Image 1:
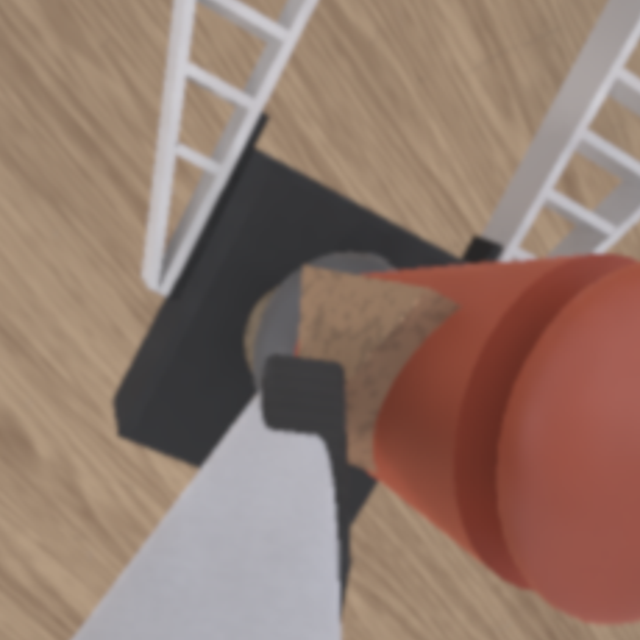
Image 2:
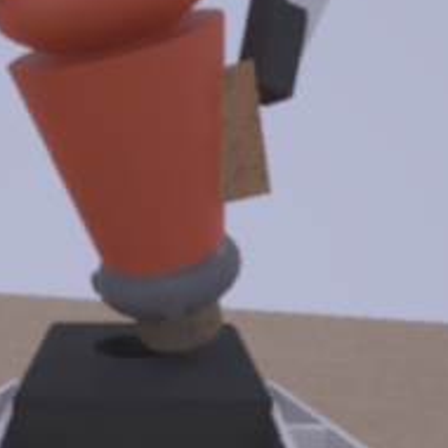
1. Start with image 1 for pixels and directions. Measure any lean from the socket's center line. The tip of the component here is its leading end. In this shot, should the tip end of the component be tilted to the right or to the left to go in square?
It should be tilted to the right.
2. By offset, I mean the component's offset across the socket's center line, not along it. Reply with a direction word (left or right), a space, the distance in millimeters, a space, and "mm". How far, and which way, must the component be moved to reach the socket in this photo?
right 4.8 mm
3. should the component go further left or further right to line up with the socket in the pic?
further right
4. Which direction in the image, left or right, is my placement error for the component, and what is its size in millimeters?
Left, 4.8 mm
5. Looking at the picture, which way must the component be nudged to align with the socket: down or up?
Down
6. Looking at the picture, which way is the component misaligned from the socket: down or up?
Up
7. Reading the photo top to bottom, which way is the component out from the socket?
Toward the top
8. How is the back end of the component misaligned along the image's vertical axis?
Tilted up
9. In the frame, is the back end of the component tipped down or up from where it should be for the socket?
up
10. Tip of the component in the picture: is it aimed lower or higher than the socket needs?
lower
